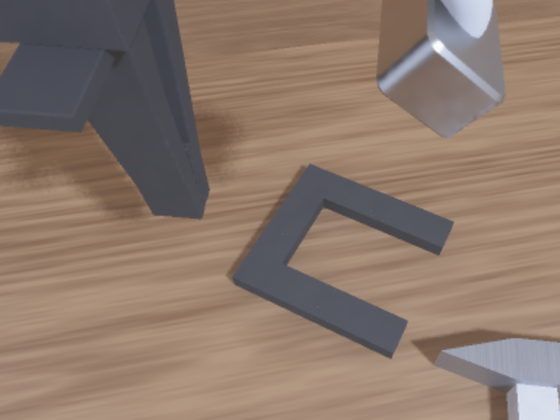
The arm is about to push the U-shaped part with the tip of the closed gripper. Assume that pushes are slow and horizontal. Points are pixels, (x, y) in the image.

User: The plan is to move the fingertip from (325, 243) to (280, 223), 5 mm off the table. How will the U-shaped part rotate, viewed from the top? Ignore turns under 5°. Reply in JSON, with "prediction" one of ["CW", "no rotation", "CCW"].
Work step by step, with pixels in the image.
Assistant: In the image, it goes mostly left.
The center of mass is at (334, 247).
The push's line passes through the center of mass.
Pushing left, through the center of mass, slides it with almost no turn.
Answer: {"prediction": "no rotation"}
